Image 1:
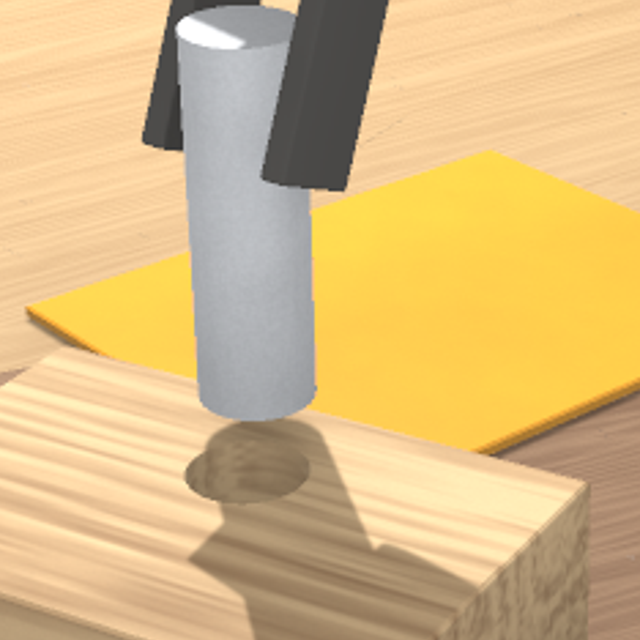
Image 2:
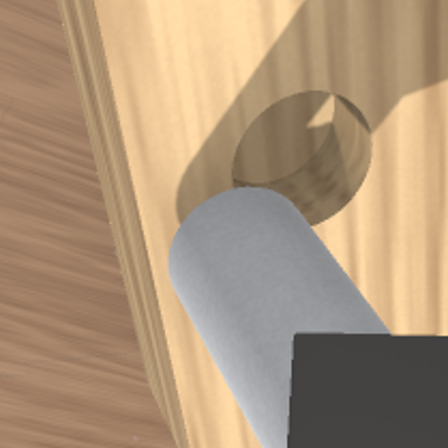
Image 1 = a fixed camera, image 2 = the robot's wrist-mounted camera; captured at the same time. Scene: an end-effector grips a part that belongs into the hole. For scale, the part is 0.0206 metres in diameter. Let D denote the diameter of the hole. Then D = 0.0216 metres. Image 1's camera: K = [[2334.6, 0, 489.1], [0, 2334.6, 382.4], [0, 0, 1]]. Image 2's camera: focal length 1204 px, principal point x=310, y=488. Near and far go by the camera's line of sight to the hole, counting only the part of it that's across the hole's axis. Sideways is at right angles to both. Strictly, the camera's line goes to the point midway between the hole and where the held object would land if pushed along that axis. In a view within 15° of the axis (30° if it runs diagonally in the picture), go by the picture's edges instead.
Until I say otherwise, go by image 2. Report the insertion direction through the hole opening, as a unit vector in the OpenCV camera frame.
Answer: [-0.37, -0.65, 0.66]
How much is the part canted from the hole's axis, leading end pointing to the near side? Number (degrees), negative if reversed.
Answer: -1
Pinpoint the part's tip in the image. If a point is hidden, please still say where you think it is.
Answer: x=238, y=254
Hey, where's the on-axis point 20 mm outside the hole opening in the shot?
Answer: x=358, y=235
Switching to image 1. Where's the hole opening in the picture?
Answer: x=247, y=471
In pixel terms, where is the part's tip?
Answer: x=257, y=392
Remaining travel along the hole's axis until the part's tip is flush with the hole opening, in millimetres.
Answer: 7.6 mm
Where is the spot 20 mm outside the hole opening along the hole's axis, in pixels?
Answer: x=240, y=367
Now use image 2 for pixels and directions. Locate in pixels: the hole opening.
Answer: x=303, y=163
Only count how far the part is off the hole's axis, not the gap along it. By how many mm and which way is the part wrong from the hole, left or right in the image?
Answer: 14.7 mm left
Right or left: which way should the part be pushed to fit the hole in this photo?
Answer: It should be pushed to the right.
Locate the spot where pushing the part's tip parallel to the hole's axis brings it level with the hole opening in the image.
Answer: x=221, y=226
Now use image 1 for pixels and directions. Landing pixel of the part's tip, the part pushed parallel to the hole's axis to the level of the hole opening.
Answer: x=260, y=429
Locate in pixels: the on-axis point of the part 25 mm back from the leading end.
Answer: x=251, y=263
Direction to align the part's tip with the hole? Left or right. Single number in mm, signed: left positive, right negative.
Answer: 2.6
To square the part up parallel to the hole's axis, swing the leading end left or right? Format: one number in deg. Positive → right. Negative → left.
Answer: 1
